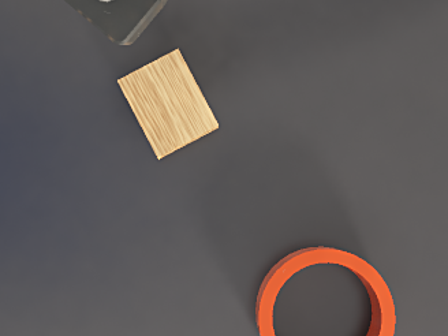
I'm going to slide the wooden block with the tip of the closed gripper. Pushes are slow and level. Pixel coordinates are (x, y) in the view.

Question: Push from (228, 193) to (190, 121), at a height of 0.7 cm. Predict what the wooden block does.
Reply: It slides, and turns counterclockwise by about 20° (seen from above).
